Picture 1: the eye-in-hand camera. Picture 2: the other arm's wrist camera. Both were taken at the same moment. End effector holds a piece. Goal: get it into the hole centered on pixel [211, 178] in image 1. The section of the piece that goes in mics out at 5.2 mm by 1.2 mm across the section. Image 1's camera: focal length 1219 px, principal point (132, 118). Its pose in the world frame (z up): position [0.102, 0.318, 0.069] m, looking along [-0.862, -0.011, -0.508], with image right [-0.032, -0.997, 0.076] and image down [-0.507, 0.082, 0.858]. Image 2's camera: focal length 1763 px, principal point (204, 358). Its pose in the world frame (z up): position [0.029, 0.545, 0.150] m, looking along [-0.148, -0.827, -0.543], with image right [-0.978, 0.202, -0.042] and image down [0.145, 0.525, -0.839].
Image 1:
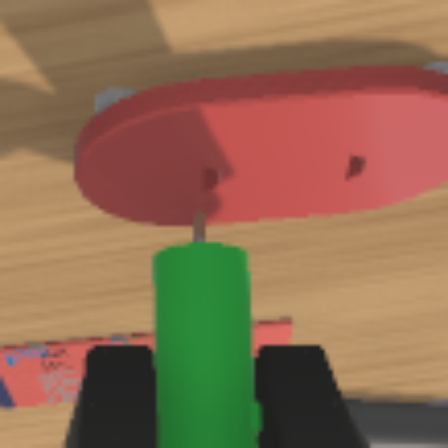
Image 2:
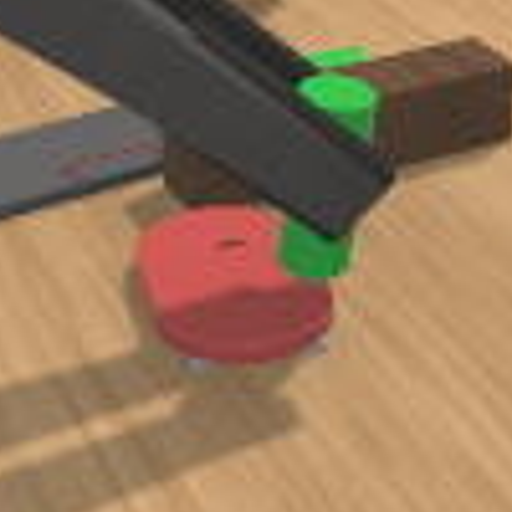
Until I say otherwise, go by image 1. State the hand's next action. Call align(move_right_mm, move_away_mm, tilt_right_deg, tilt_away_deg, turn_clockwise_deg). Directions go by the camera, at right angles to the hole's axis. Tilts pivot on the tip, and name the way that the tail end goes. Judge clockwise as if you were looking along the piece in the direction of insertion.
align(1.9, -8.8, 5, -7, -1)
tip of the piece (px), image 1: (199, 217)
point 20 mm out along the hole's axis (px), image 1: (232, 345)
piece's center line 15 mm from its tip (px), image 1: (203, 341)
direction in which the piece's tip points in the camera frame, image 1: [-0.01, -0.92, 0.40]
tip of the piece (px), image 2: (309, 286)
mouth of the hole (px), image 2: (253, 292)
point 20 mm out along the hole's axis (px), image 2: (249, 180)
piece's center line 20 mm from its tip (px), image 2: (325, 177)
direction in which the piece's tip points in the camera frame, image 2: [-0.09, 0.81, 0.58]
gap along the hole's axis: 0 mm
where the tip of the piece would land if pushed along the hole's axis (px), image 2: (309, 288)
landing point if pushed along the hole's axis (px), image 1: (199, 214)
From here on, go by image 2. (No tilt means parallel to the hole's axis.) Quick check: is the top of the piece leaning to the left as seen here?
No.
